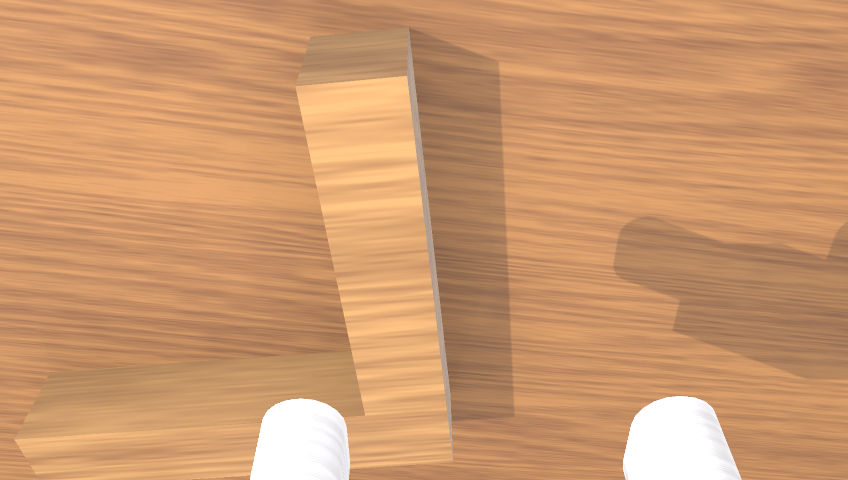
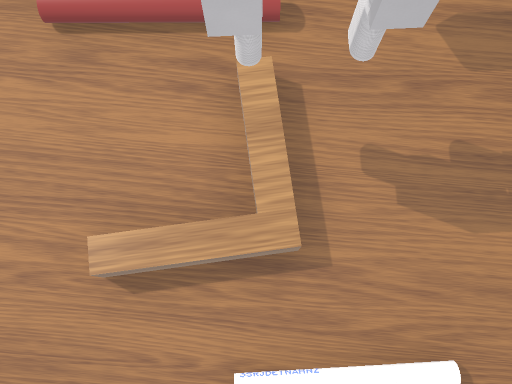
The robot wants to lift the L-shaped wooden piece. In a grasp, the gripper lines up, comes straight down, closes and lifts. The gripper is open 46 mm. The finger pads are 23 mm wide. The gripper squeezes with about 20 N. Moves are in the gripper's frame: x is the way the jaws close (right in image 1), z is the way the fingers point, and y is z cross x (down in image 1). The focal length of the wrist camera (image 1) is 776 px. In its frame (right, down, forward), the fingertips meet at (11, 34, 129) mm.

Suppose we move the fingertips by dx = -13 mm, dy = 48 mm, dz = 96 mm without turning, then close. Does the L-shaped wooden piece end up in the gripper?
Yes.
